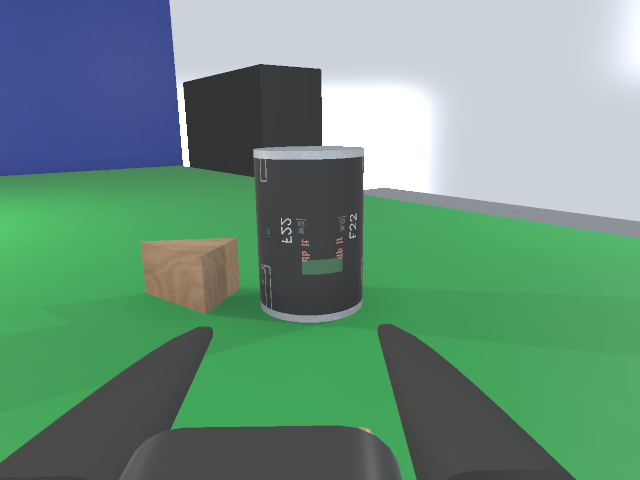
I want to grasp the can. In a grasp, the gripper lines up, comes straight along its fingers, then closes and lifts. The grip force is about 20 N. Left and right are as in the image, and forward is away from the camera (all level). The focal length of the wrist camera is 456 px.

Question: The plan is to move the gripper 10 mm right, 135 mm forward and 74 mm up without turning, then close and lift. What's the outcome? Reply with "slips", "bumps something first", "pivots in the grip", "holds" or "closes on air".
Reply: closes on air
